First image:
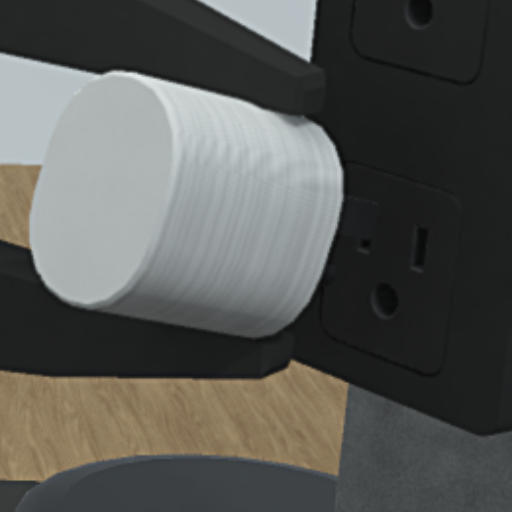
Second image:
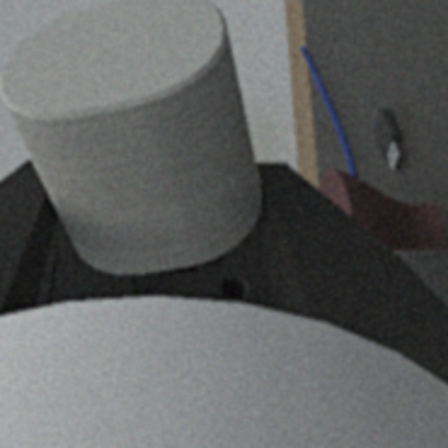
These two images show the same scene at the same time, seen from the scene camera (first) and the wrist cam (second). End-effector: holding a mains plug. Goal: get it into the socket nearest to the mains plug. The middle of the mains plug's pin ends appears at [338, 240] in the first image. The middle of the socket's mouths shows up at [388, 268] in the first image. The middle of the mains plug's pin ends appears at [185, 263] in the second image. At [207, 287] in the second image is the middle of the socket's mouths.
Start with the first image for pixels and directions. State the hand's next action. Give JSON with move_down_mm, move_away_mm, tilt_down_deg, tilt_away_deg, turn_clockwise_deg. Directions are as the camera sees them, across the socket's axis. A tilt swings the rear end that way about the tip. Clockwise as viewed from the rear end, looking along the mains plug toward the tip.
{"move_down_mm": 6.0, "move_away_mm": -0.1, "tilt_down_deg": 14, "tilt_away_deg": 4, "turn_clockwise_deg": -1}
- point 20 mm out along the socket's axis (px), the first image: [303, 281]
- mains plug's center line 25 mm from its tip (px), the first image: [233, 217]
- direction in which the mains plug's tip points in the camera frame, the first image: [0.80, 0.13, 0.58]
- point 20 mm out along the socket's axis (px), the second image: [213, 223]
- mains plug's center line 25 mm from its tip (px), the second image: [156, 179]
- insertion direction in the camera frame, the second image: [-0.03, 0.78, 0.62]
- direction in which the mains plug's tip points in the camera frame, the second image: [0.23, 0.74, 0.64]
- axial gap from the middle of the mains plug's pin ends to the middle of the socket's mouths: 10.5 mm
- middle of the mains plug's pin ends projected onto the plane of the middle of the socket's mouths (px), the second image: [183, 296]
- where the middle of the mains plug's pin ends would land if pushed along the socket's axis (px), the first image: [382, 233]
